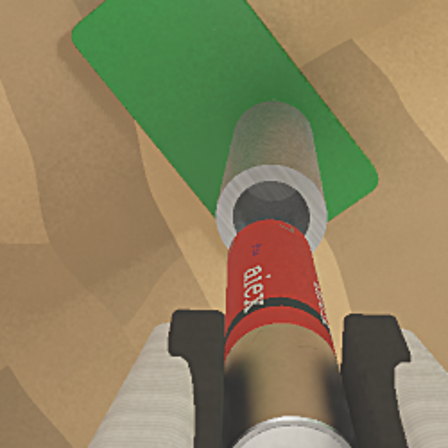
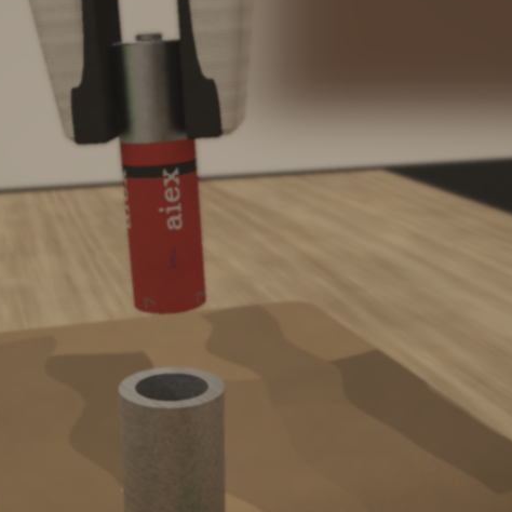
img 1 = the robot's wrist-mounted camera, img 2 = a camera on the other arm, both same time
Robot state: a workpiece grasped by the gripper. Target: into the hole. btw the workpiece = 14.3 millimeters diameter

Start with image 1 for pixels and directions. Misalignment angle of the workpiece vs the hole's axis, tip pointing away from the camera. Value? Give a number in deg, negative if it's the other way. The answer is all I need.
0
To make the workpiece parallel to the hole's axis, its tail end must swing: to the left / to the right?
left
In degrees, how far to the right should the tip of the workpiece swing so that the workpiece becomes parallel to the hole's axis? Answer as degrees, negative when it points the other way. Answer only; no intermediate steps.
3
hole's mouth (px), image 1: (271, 217)
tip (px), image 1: (269, 258)
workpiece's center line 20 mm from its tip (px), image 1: (275, 321)
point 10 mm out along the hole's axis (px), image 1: (270, 239)
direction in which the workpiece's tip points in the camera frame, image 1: [0.02, -0.19, 0.98]
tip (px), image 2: (170, 304)
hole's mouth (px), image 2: (171, 386)
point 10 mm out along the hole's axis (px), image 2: (170, 340)
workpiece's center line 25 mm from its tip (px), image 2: (160, 177)
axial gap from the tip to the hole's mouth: 17.4 mm
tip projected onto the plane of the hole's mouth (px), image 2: (172, 386)
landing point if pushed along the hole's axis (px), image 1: (270, 218)
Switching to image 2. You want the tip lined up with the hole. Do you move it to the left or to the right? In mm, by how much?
left, 0.1 mm
